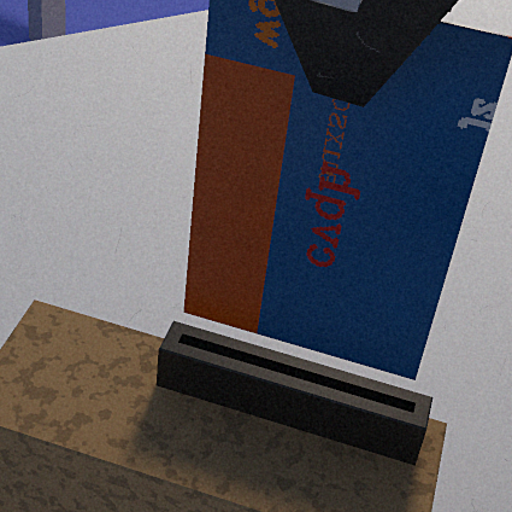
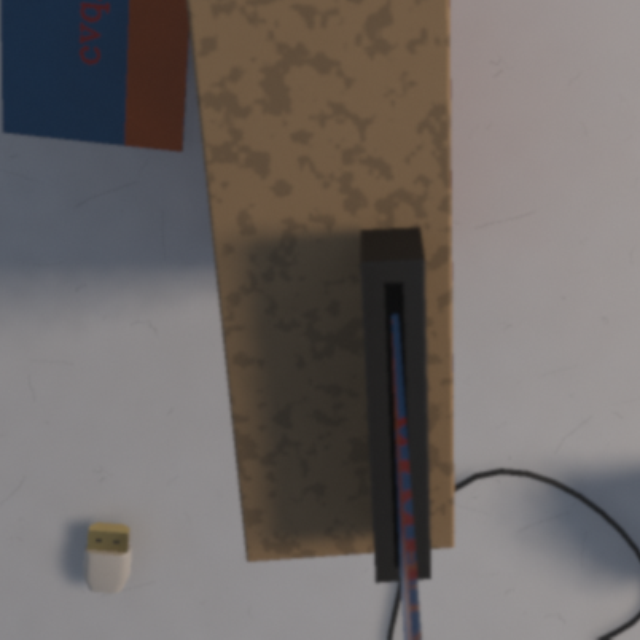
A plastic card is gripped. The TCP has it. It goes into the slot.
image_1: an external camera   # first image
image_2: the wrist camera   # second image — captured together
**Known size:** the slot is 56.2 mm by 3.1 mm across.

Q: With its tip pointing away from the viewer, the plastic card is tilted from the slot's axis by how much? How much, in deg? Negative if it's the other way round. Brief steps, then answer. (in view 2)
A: Tip at (399, 466)
30 mm back along its center line: (409, 622)
If it were straight, that would be at (409, 622)
The difference has a component of 0.0 px away from the viewer
At about 6.12 px/mm, that's 0.0 / 6.12 = 0.0 mm
Its tail end leans asin(0.0 / 30) = 0° that way
Final answer: 0
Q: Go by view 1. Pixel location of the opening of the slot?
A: (294, 372)
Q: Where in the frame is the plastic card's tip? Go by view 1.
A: (297, 344)
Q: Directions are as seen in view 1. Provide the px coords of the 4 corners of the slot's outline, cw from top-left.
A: (182, 333), (415, 402), (413, 413), (177, 342)
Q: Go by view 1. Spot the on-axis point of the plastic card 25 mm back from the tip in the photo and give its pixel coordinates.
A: (312, 262)
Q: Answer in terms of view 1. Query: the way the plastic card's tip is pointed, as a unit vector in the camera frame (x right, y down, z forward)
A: [-0.09, 0.79, 0.60]
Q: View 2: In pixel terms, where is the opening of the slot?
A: (398, 434)
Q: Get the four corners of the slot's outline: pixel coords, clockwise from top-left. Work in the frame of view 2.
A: (383, 283), (403, 282), (411, 566), (394, 568)
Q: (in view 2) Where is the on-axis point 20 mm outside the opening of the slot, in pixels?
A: (403, 518)
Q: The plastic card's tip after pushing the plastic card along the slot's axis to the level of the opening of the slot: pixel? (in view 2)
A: (397, 431)
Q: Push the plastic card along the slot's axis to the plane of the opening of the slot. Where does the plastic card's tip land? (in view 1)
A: (292, 371)
